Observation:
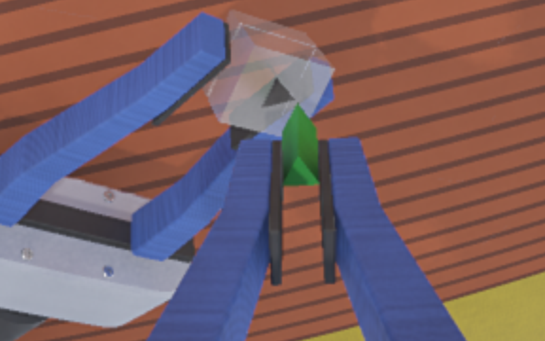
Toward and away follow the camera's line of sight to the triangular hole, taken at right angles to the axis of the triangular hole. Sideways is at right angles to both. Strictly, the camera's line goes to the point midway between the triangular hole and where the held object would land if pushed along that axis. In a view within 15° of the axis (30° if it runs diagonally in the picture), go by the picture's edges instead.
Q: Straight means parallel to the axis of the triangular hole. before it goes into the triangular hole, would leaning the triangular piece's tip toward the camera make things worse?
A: no

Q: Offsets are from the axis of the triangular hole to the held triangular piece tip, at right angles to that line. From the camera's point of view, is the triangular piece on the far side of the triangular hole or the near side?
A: The far side

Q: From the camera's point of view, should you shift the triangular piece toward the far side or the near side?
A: The near side

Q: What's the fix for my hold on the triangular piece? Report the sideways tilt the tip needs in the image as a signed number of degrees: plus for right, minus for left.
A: -13°

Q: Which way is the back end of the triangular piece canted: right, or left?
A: It's canted left.

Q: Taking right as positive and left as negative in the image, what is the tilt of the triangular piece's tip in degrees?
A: 13°

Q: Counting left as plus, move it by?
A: 0.9 mm
